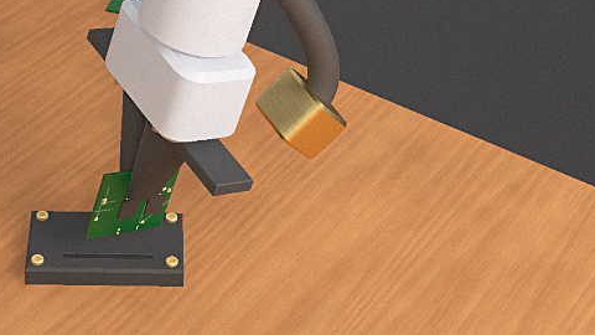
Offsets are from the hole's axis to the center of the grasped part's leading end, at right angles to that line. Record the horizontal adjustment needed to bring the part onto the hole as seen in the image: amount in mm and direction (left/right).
6.5 mm left

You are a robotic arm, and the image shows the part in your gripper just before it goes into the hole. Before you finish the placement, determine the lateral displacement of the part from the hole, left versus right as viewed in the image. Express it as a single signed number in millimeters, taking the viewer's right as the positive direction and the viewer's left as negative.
+6.5 mm

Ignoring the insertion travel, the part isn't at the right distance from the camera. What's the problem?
It's too far from the camera.

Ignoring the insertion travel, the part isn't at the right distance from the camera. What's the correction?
Bring it closer to the camera.

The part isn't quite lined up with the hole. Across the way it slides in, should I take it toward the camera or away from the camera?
toward

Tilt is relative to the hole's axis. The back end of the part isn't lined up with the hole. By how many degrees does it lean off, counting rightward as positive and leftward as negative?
+14°

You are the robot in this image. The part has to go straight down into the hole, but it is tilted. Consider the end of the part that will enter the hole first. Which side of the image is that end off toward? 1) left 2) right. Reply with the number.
1

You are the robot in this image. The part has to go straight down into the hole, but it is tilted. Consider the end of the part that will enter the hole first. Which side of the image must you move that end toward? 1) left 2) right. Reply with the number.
2

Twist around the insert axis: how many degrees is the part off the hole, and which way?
30°, counterclockwise

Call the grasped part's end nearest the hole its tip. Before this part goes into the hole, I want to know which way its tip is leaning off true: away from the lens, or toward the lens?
Toward the lens

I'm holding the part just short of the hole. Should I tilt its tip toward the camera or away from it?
Away from the camera.
